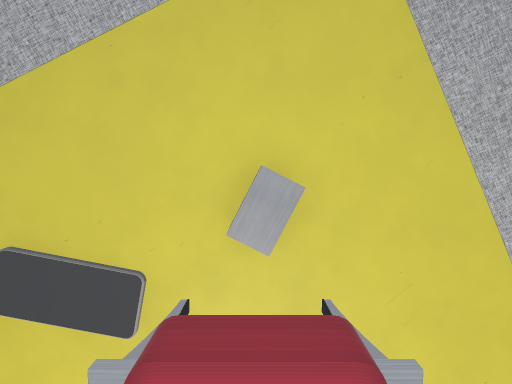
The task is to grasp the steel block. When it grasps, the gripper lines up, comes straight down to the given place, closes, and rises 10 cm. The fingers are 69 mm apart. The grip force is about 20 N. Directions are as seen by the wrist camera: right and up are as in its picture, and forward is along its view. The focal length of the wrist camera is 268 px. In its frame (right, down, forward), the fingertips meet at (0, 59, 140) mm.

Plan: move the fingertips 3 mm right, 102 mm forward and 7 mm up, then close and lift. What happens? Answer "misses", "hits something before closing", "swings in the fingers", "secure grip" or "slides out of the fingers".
misses

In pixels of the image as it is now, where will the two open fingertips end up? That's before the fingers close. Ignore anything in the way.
(221, 249) and (297, 249)

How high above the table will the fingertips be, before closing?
38 mm

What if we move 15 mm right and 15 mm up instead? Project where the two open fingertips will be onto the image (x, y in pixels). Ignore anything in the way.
(218, 277) and (350, 277)

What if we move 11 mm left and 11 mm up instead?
(168, 283) and (301, 284)

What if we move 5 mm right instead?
(199, 305) and (331, 305)

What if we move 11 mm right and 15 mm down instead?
(210, 333) and (342, 333)
